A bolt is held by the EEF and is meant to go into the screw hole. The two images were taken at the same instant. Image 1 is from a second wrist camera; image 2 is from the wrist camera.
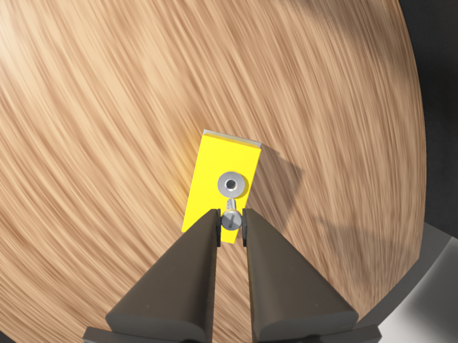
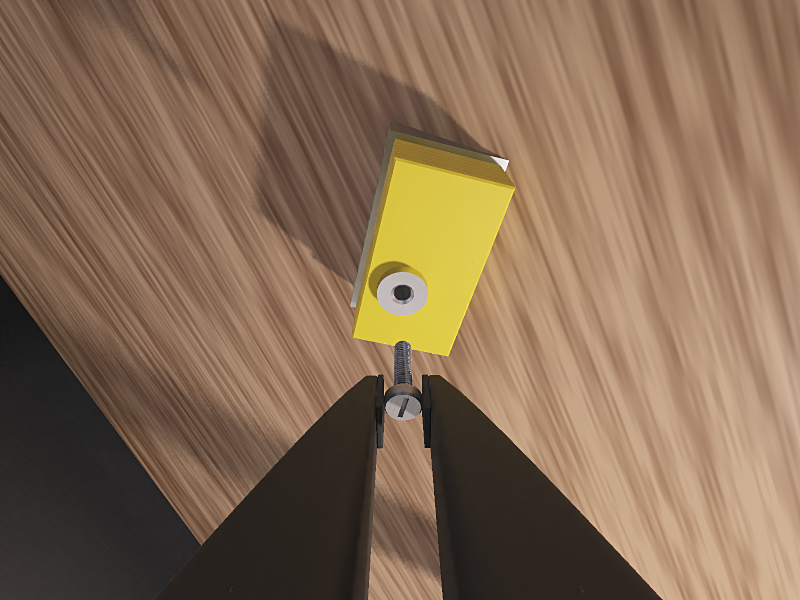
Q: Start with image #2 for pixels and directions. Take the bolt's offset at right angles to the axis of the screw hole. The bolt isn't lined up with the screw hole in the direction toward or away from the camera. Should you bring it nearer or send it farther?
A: Farther
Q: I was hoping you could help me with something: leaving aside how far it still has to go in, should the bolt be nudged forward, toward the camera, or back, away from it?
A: back
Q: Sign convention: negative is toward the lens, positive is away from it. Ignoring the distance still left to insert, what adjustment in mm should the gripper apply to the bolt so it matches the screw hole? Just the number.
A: 1.3
